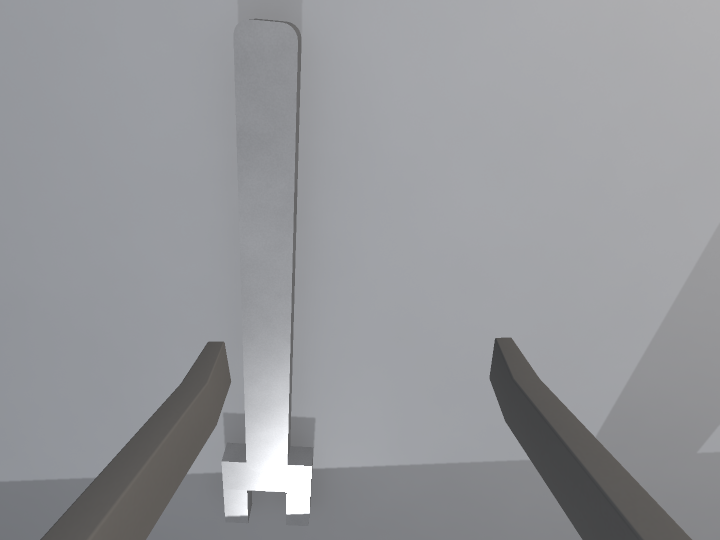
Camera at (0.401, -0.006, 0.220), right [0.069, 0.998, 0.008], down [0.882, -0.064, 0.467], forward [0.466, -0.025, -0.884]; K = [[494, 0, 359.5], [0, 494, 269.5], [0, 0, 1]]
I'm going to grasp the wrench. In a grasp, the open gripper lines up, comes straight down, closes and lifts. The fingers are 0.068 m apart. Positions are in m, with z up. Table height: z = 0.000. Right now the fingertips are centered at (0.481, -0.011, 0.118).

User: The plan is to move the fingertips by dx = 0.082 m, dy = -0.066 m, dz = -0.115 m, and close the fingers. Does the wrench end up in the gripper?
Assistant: Yes.
